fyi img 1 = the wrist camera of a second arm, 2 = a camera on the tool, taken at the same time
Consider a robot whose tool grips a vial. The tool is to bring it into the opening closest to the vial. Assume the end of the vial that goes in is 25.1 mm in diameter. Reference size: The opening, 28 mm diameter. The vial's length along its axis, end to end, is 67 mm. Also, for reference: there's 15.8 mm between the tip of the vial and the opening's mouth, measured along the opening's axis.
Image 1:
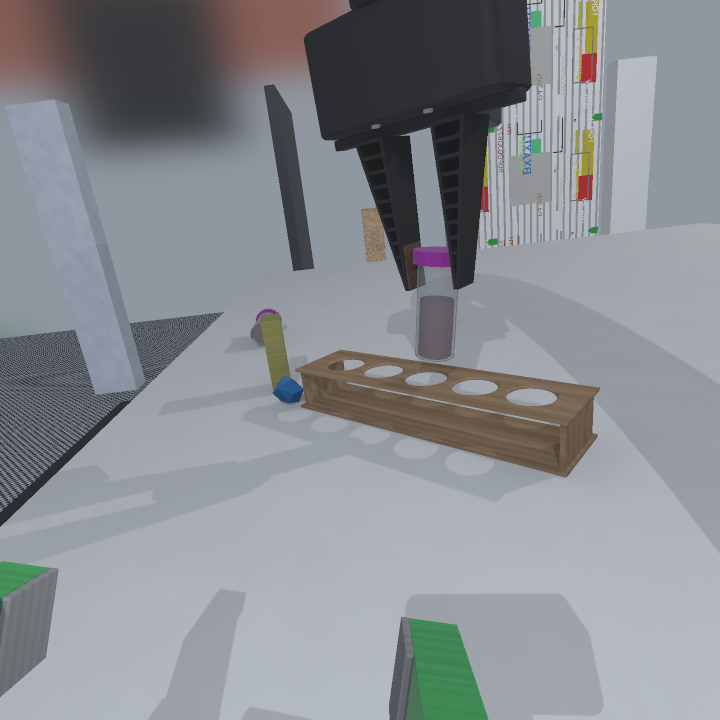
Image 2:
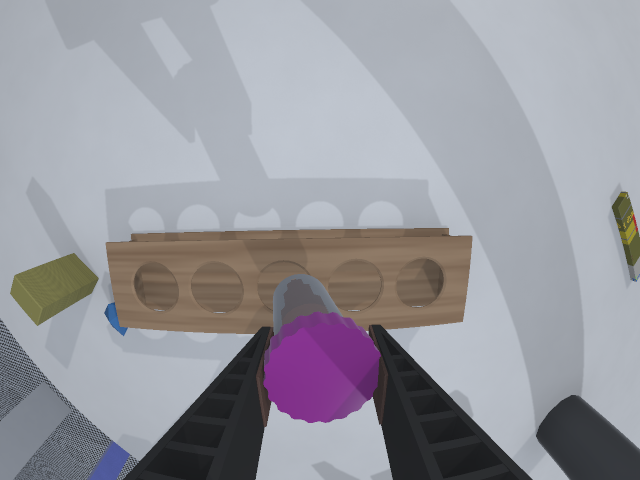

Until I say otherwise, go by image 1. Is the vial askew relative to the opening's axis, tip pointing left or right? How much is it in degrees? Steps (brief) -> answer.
Tip at (434, 356)
50 mm back along its center line: (438, 278)
If it were straight, that would be at (428, 278)
The difference has a component of 9.2 px right
At about 1.66 px/mm, that's 9.2 / 1.66 = 5.5 mm
Its tail end leans asin(5.5 / 50) = 6° that way, so its tip points left
Answer: left, 6 degrees

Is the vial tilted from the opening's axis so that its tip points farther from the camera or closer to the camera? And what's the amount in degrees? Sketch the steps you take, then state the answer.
If it were straight, the vial would be seen about 72° from end-on
It's seen about 71° from end-on
Its tail end leans 72 - 71 = 1° closer to the camera, so its tip points farther from the camera
Answer: farther, 1 degree

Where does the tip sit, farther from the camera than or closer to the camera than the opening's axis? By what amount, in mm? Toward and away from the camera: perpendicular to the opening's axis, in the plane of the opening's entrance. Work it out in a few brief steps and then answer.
Image 1: tip at (434, 356), opening at (425, 377)
Image 2: tip at (300, 300), opening at (284, 289)
Let g be the gap along the axis, d the offset away from image 1's camera, and s the offset to the right in image 1
s ≈ 6.6 mm
In image 1 it looks 13.2 mm out along the axis: 0.94 g + 0.35 d = 13.2
In image 2 it looks 3.7 mm out along the axis: 0.33 g - 0.66 d - 0.67 s = 3.7
Solving: g = 15.7 mm, d = -4.5 mm
Answer: closer, 4.5 mm
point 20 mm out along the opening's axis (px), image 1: (423, 348)
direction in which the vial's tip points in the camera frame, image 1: [0.00, 0.94, 0.35]
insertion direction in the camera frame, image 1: [0.11, 0.94, 0.33]
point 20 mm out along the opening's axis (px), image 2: (282, 304)
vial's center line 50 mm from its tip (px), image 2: (315, 349)
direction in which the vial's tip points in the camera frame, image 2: [-0.15, -0.12, 0.98]
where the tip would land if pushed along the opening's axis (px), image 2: (300, 288)
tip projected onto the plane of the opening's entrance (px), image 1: (436, 378)

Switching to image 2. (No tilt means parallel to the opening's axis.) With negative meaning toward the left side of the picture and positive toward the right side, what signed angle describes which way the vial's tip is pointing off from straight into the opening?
-5°

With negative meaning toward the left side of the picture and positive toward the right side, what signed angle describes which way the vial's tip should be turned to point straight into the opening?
+5°
